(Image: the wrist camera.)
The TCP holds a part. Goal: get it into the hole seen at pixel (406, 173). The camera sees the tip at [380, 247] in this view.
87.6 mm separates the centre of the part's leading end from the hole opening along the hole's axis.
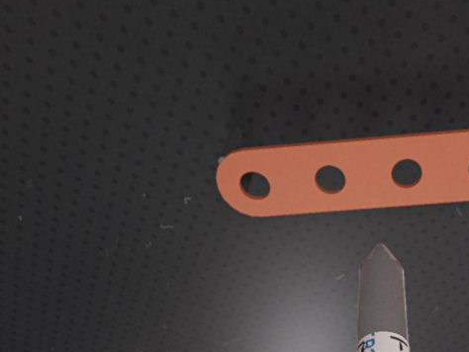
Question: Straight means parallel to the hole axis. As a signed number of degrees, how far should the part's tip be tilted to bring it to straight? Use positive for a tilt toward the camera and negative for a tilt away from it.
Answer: -3°
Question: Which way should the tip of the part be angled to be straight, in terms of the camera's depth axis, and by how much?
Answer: Away from the camera, 3°
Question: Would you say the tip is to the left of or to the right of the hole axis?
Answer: left
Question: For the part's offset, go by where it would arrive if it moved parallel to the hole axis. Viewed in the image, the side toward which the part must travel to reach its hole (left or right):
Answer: Right
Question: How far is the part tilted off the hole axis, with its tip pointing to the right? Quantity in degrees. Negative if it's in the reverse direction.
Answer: 0
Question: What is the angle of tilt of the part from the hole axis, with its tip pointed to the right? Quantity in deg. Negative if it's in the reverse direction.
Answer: 0
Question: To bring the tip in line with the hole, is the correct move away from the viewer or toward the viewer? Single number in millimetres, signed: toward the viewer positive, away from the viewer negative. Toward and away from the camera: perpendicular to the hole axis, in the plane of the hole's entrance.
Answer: -26
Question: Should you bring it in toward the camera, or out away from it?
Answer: Out away from it
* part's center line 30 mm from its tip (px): [382, 329]
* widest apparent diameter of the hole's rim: 31 px
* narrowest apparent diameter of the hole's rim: 29 px
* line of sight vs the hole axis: 28°
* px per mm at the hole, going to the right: 2.3
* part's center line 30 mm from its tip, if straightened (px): [382, 324]
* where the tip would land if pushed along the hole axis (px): [377, 114]
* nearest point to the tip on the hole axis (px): [420, 313]
